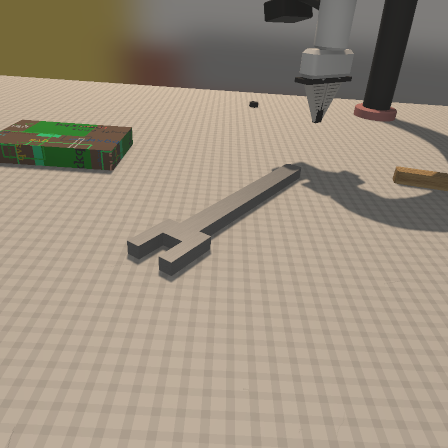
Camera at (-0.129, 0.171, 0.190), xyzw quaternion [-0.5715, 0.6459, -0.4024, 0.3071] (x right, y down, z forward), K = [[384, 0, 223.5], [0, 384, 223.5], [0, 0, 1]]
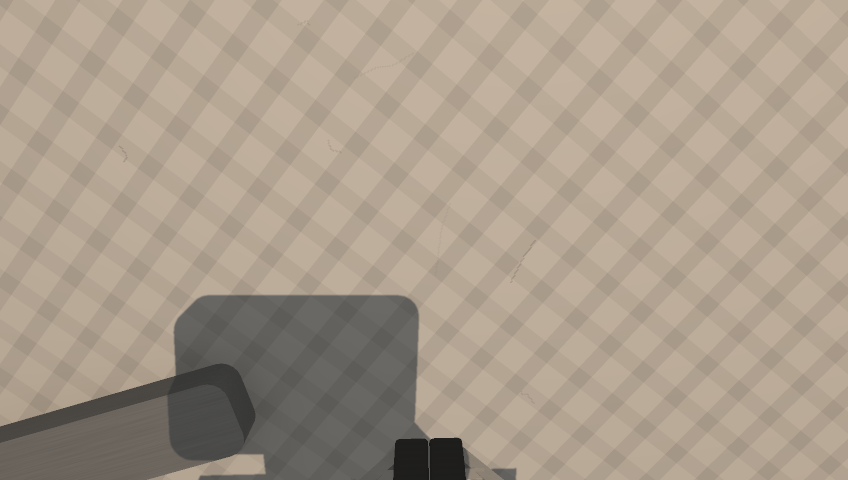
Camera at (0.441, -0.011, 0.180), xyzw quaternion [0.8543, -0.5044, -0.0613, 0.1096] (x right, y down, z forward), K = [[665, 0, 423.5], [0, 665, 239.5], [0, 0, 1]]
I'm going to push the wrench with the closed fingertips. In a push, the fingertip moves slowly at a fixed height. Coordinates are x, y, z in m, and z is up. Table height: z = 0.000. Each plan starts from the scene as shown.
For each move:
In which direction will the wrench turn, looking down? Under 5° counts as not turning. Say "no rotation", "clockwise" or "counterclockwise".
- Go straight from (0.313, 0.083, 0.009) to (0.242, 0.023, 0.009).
clockwise
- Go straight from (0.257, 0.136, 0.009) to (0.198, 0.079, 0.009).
counterclockwise
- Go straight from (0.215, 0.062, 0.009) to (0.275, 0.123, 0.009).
counterclockwise
